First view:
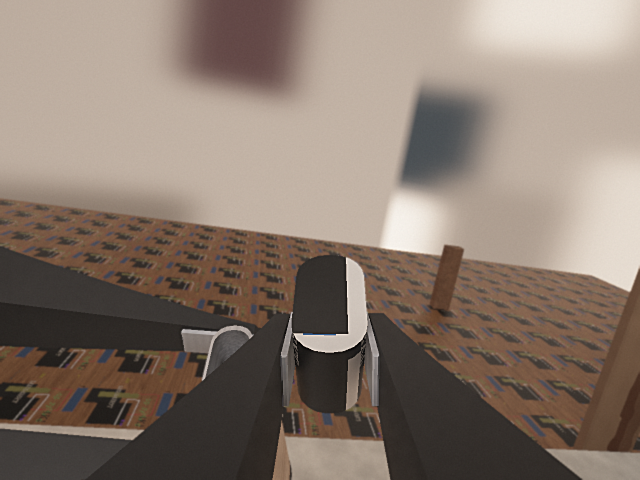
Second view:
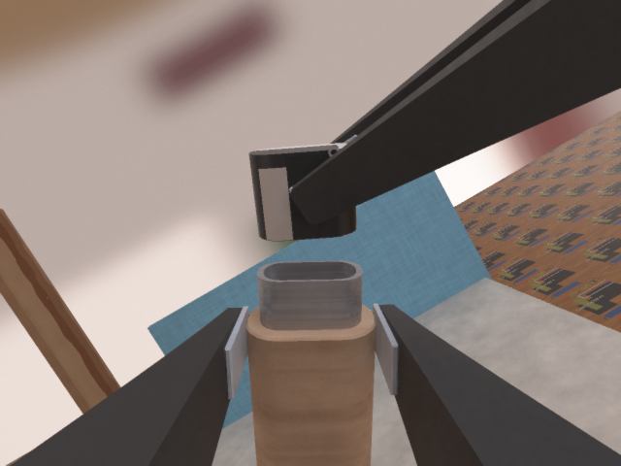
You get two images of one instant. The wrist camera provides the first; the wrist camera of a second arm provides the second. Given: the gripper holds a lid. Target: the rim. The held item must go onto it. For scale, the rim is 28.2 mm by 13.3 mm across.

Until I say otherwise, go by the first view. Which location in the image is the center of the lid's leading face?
(329, 360)
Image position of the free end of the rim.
(227, 364)
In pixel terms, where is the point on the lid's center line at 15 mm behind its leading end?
(329, 328)
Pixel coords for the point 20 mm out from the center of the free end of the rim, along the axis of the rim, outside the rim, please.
(214, 325)
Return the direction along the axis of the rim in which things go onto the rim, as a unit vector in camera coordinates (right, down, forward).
[0.02, 0.74, 0.68]
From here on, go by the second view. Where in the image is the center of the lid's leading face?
(307, 230)
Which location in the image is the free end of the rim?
(309, 270)
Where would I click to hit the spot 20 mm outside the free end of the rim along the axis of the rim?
(308, 197)
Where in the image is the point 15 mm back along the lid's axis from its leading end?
(304, 187)
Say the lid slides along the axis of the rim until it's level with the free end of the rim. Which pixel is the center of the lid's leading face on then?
(307, 233)
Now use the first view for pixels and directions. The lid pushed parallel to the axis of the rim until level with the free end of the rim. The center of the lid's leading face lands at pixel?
(329, 362)
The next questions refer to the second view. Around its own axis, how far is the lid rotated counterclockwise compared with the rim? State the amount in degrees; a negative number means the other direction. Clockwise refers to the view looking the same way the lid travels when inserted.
-1
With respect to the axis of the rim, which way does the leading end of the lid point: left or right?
Right
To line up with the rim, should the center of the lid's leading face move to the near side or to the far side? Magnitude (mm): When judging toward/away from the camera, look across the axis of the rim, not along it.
Near side, 31 mm
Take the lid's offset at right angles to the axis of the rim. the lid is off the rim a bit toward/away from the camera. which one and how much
away, 31 mm
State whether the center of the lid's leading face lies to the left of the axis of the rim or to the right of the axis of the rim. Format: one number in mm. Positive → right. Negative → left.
0
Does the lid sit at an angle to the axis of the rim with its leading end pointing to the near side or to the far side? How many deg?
0°
